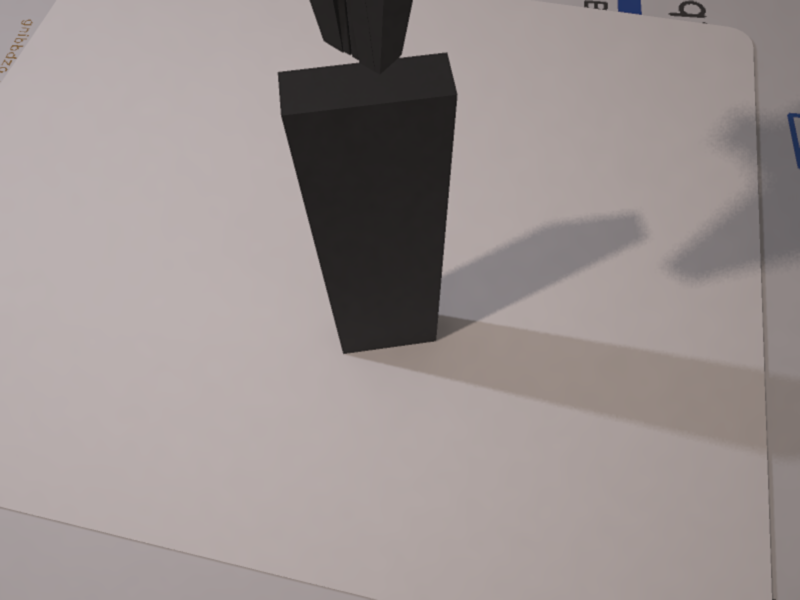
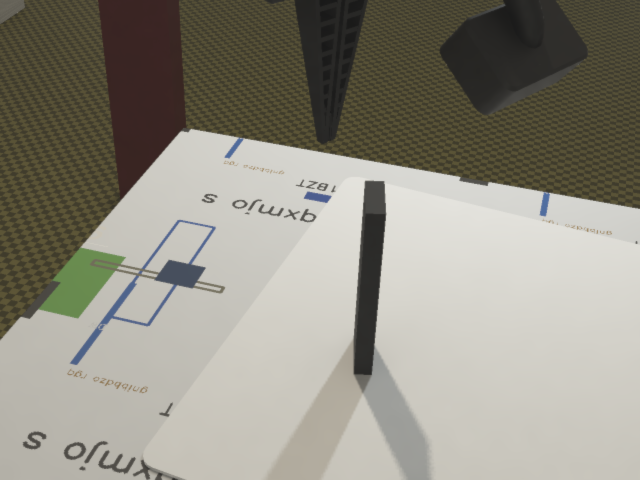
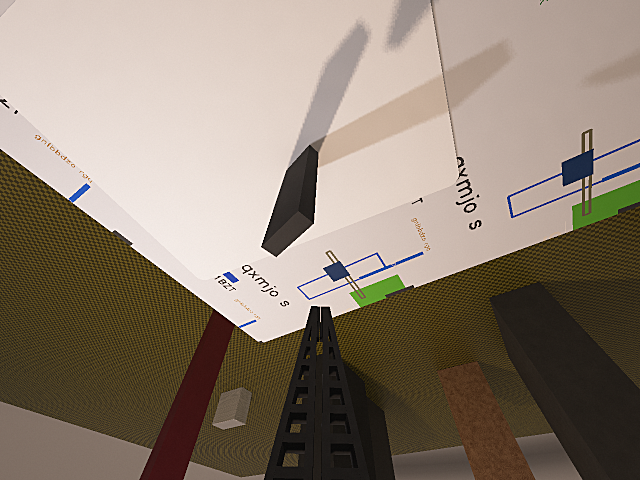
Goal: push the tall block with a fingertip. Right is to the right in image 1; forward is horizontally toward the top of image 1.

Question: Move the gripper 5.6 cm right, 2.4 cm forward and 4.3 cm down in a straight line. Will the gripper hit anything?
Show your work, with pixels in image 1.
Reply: Path of the gripper's tip: [362, 47] to [644, 124]
Height above the table: 16.6 cm to 12.3 cm
Nothing is in the way.
Answer: No.
